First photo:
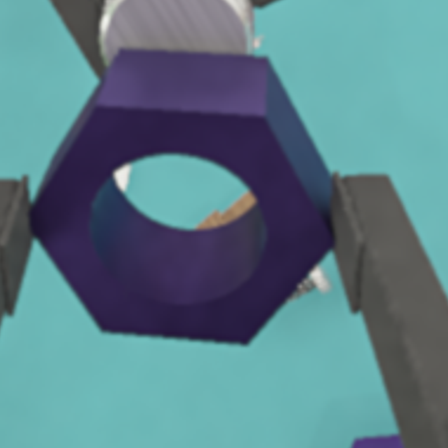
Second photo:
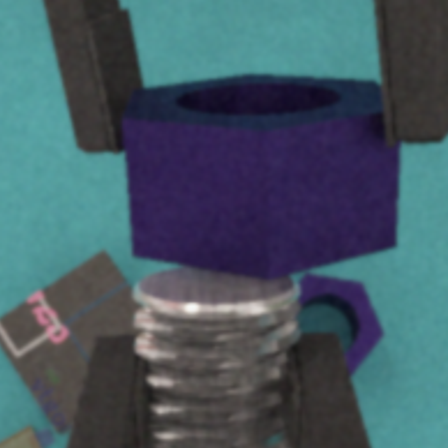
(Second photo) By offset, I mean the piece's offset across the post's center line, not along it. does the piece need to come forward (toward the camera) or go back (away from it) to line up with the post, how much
forward, 17.9 mm
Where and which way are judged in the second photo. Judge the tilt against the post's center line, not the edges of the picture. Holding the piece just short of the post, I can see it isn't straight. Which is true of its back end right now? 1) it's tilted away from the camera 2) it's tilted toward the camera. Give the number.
2
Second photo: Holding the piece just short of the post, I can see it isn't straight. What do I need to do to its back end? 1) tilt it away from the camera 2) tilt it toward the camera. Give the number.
1
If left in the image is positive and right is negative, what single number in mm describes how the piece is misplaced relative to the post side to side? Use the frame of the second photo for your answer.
-6.5 mm
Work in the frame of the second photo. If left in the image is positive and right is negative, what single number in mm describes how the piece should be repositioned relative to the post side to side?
+6.5 mm
